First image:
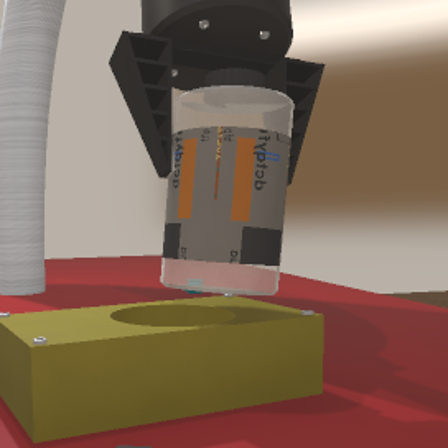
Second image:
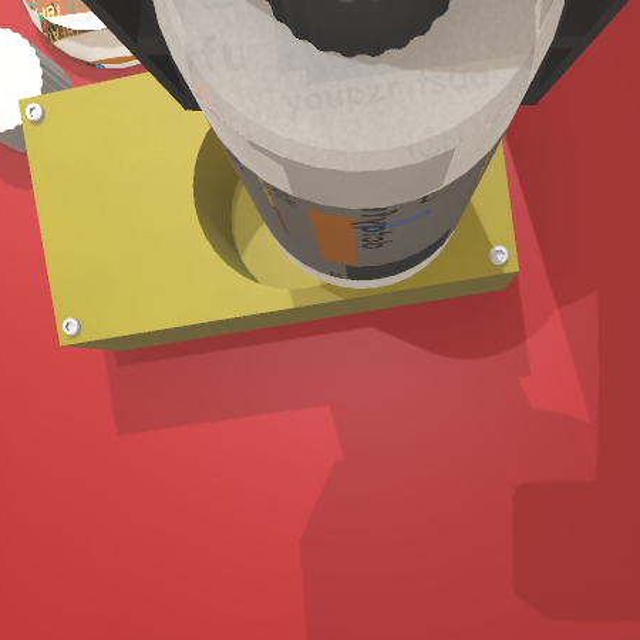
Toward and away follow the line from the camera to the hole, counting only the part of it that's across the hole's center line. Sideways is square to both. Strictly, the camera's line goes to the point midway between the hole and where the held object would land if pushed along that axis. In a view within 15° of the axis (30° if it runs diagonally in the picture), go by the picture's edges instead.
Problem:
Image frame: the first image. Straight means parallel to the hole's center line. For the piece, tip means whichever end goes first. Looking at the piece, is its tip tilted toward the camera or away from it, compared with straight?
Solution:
toward
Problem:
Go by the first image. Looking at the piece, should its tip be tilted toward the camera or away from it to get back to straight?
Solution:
away
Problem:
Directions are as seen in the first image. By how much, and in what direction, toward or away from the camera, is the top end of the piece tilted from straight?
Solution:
4° away from the camera
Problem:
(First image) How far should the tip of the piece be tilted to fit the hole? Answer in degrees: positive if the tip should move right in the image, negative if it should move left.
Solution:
+5°
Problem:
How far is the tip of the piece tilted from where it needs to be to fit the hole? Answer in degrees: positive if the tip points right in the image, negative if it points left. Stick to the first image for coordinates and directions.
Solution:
-5°
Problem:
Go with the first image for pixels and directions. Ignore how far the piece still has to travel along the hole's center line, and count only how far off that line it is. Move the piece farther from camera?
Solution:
No
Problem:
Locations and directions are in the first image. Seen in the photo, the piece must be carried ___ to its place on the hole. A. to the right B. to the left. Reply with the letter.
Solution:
B
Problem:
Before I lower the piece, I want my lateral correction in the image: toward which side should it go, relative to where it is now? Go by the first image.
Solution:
The left.
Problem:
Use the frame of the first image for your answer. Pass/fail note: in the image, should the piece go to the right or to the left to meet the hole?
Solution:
To the left
